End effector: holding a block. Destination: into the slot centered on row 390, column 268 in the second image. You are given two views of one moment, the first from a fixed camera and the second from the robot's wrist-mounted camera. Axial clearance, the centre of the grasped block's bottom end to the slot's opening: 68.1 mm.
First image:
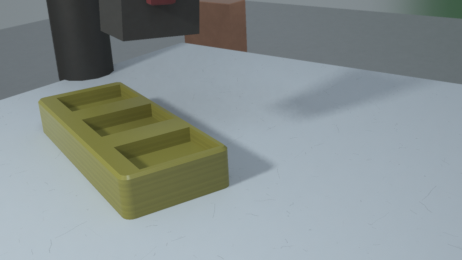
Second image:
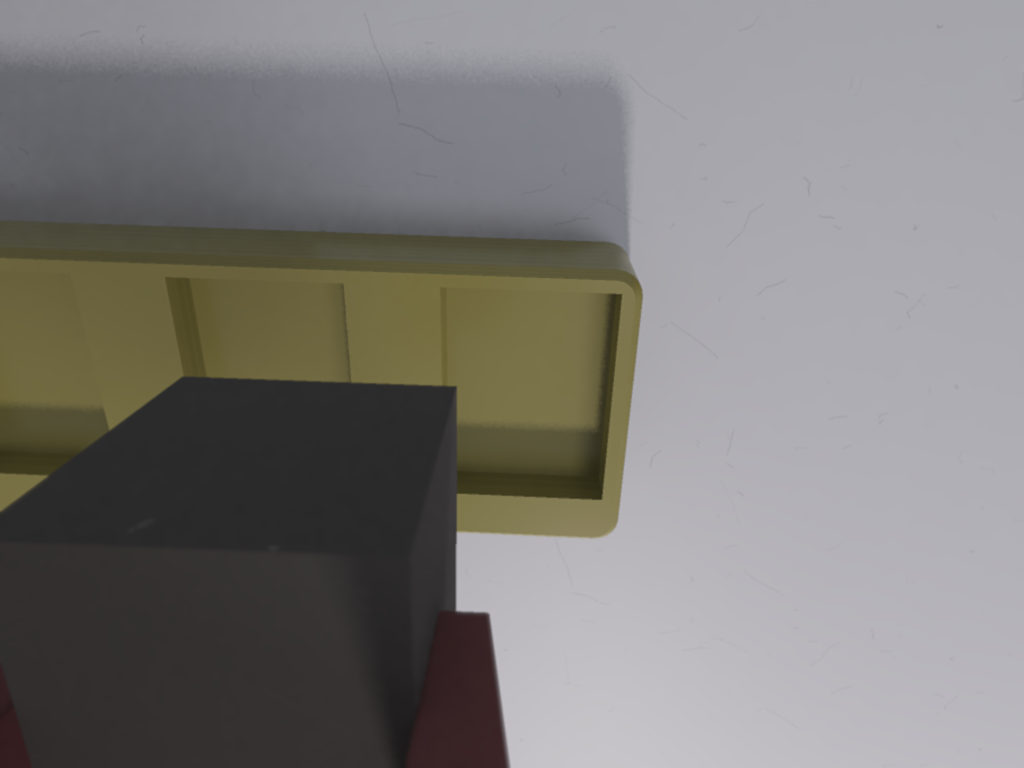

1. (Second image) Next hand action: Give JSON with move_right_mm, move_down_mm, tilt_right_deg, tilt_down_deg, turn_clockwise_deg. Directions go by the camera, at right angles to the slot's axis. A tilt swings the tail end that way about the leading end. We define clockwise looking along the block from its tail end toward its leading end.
{"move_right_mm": -35.3, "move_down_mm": 7.9, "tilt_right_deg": -1, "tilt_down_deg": 4, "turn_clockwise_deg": 0}
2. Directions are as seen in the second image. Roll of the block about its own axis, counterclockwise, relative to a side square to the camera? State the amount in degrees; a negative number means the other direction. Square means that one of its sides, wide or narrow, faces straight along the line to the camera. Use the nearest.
24.5
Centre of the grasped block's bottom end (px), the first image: [149, 32]
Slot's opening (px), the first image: [127, 118]
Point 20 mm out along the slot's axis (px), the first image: [124, 92]
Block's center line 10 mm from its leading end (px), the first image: [149, 16]
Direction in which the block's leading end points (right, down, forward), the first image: [-0.02, 0.94, 0.35]
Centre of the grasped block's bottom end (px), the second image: [331, 543]
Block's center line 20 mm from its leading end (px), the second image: [288, 636]
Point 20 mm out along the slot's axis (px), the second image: [236, 429]
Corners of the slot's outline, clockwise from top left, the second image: [164, 276], [343, 283], [359, 489], [204, 482]
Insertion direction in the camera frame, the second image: [0.04, -0.42, 0.90]
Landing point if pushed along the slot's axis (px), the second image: [409, 362]
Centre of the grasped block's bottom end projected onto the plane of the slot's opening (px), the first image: [159, 130]
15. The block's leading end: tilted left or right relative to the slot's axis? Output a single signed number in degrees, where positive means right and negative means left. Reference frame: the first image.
-4.1
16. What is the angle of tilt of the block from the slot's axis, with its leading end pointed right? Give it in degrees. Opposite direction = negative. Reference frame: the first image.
-4.1
